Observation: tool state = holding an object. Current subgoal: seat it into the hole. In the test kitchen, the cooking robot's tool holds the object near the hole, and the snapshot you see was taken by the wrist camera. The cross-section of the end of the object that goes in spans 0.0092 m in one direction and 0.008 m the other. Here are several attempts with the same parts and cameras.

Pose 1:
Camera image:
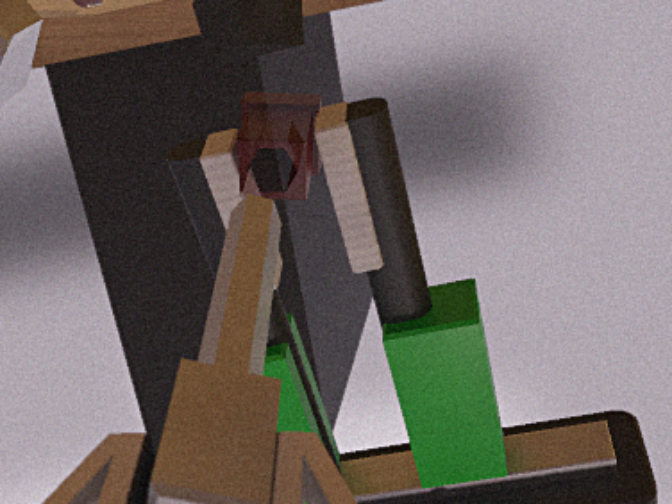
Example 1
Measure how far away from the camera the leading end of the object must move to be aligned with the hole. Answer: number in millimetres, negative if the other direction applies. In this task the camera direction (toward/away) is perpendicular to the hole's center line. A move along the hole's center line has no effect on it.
2

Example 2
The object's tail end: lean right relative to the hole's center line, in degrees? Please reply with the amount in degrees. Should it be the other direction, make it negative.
2.5

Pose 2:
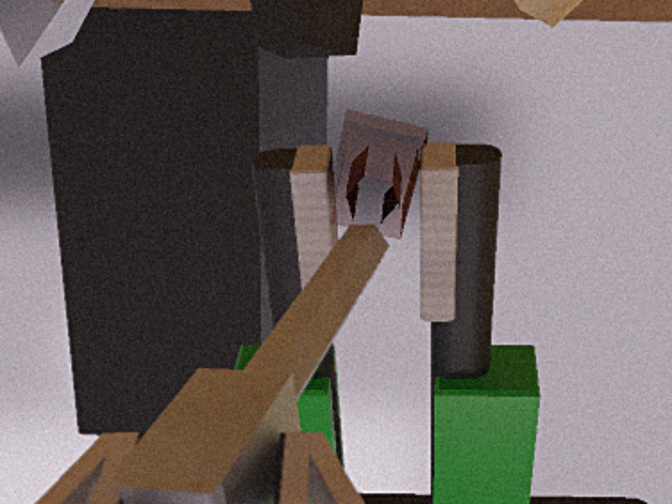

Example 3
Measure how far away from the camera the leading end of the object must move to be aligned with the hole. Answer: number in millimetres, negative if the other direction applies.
-3

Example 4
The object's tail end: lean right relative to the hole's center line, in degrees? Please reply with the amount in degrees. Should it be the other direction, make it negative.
-11.6

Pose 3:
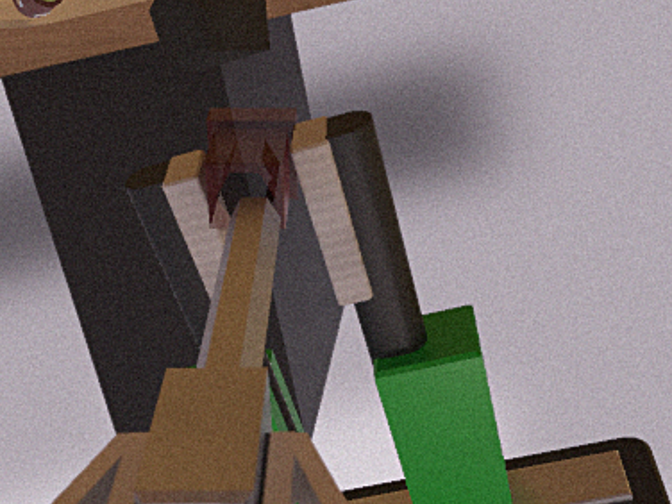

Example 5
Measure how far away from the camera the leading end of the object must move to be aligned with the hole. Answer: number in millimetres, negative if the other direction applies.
-2

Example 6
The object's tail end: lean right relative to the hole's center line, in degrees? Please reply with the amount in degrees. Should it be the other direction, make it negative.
0.0

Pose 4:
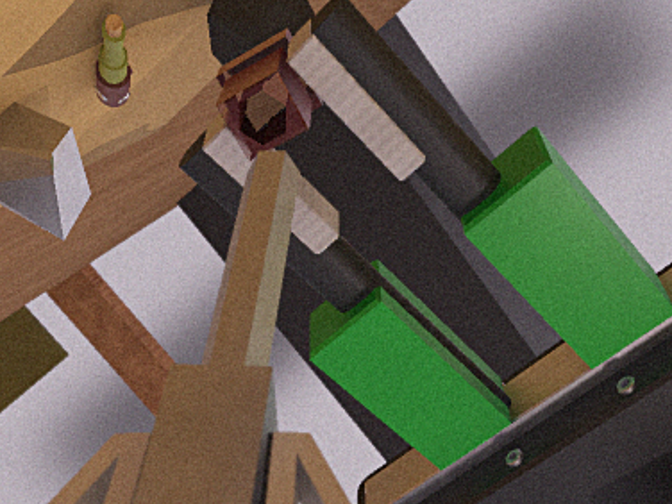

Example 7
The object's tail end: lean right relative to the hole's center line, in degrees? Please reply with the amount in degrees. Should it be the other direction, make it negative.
0.0
